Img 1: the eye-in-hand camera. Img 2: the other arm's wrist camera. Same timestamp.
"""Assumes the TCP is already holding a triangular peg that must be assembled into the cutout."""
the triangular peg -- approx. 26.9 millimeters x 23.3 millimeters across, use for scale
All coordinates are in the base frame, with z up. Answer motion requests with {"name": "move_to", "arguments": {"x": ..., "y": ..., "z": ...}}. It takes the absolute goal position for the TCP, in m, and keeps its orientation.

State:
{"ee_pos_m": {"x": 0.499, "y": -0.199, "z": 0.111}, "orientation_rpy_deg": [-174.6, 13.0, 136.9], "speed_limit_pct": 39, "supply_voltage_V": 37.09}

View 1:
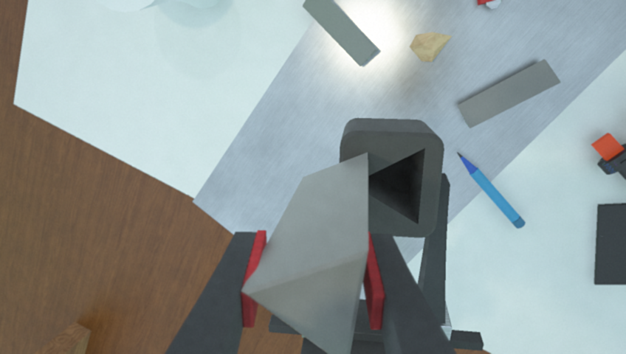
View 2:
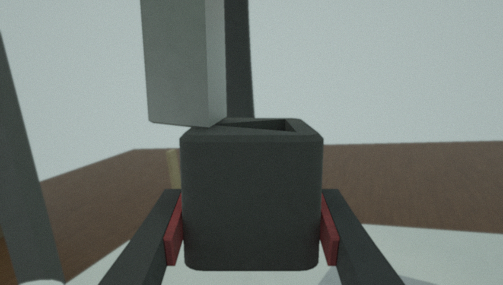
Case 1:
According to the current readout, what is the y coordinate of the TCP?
-0.199 m

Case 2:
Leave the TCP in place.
{"name": "move_to", "arguments": {"x": 0.499, "y": -0.199, "z": 0.111}}
